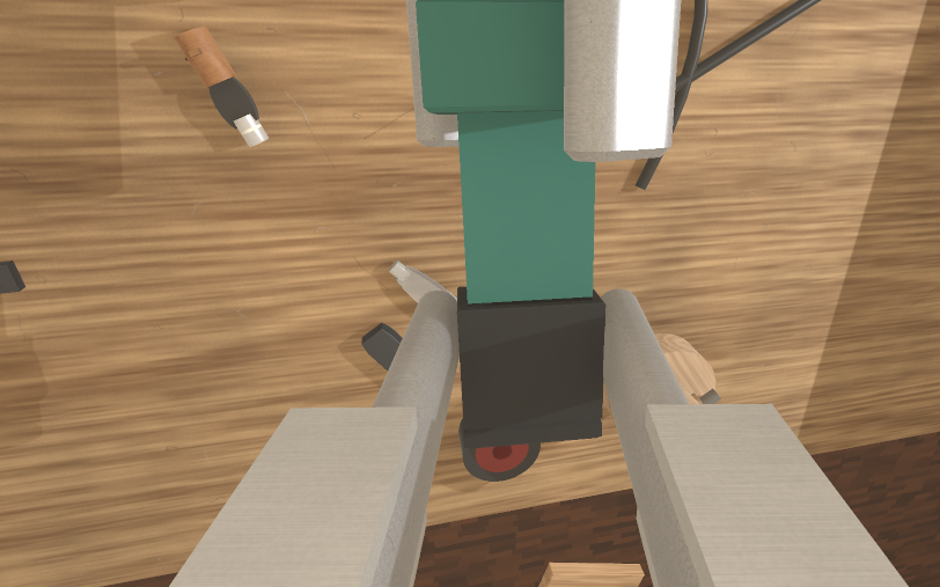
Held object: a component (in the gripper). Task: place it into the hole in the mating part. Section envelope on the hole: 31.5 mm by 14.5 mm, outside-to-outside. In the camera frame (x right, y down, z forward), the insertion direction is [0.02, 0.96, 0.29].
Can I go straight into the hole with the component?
Yes. It's lined up and straight, so guide it straight in.
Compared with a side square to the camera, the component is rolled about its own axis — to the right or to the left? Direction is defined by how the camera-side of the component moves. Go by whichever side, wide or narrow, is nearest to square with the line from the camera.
right
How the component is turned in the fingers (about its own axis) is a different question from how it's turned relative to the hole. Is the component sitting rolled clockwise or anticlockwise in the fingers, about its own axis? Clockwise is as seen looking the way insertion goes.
clockwise
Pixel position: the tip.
(527, 291)
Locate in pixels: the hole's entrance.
(527, 294)
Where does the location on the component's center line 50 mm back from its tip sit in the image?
(523, 87)
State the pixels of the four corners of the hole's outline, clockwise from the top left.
(466, 288), (580, 282), (593, 300), (467, 307)
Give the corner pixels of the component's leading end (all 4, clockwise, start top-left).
(467, 286), (580, 279), (592, 296), (467, 303)
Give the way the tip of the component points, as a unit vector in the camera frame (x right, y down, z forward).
[0.02, 0.96, 0.29]
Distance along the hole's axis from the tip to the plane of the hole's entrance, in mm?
0.8 mm
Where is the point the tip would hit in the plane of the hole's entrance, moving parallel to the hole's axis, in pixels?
(527, 294)
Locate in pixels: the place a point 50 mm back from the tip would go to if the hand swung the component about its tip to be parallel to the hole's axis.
(524, 87)
